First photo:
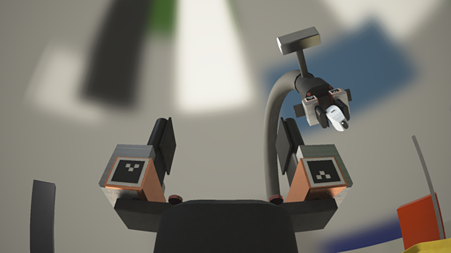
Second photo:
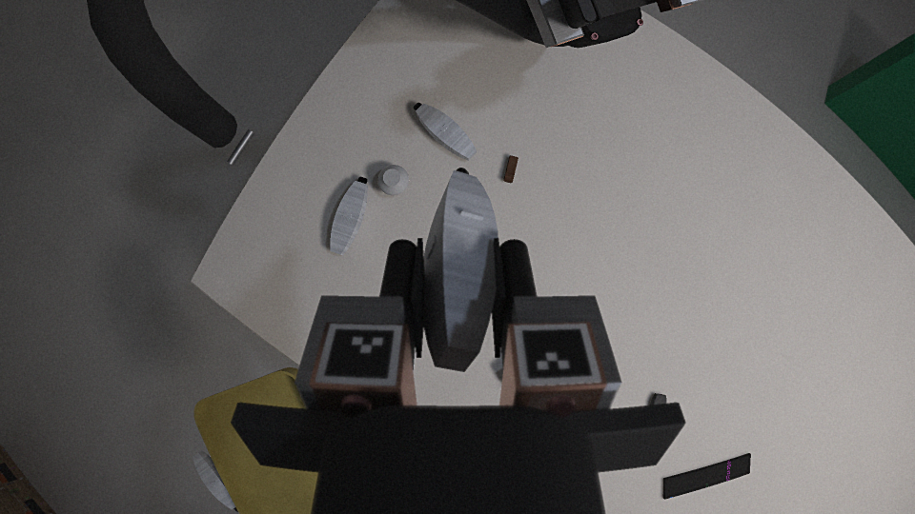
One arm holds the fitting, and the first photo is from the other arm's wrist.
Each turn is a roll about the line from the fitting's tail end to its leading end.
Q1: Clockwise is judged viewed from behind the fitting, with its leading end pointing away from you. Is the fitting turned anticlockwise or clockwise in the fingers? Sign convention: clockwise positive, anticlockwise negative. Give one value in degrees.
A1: 19.5

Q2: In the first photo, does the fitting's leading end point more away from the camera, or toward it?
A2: Toward
